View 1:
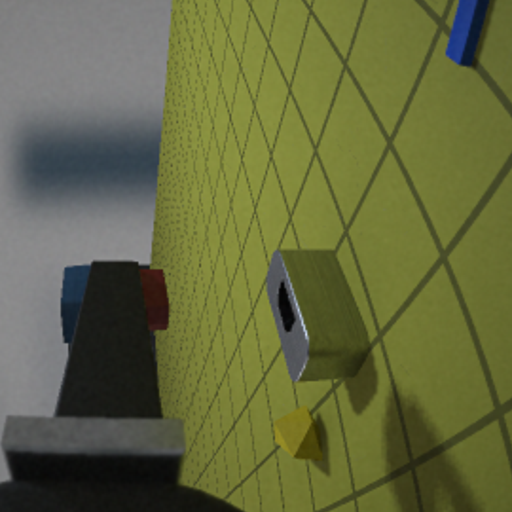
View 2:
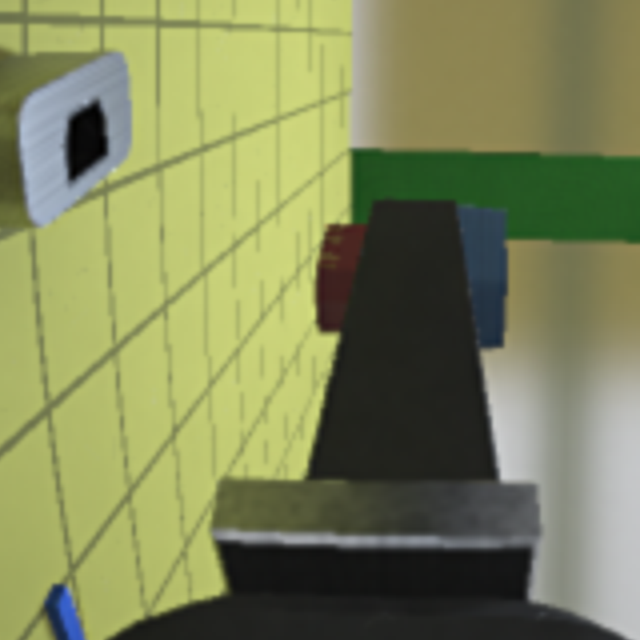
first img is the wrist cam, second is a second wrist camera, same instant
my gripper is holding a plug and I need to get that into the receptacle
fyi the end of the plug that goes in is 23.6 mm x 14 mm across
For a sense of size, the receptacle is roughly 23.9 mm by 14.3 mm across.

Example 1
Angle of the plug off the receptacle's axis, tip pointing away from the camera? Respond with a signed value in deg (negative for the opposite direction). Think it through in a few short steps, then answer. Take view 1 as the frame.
If it were straight, the plug would be seen about 84° from end-on
It's seen about 84° from end-on
Its tail end leans 84 - 84 = 0°
Final answer: 0
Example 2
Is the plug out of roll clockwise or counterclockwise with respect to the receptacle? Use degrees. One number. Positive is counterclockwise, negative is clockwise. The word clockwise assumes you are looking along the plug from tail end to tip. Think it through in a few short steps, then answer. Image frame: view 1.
Across its tip, its midline runs from (164, 316) to (166, 286)
Matched to the receptacle, that would run from (164, 313) to (166, 289)
So it's rolled about 13° counterclockwise
Final answer: +13
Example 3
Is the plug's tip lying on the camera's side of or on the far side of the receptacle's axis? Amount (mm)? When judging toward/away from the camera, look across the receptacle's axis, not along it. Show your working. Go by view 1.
View 1: tip at (165, 301), receptacle at (285, 308)
View 2: tip at (323, 272), receptacle at (86, 138)
Let g be the gap along the axis, d the offset away from view 1's camera, and s the offset downward in view 1
s ≈ -4.2 mm
In view 1 it looks 44.5 mm out along the axis: 0.94 g + 0.33 d = 44.5
In view 2 it looks 27.7 mm across the axis (down is positive): -0.91 d - 0.42 s = 27.7
Solving: g = 57.3 mm, d = -28.5 mm
Final answer: Camera's side, 28.5 mm
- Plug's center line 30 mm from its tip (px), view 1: (85, 303)
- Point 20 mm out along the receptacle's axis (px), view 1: (242, 309)
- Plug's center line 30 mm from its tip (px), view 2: (466, 276)
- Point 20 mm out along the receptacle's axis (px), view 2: (167, 138)
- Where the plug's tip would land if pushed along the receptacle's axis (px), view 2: (73, 263)
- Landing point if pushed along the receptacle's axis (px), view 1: (308, 297)
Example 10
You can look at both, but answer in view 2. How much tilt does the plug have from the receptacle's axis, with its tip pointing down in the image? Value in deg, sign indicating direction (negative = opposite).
0
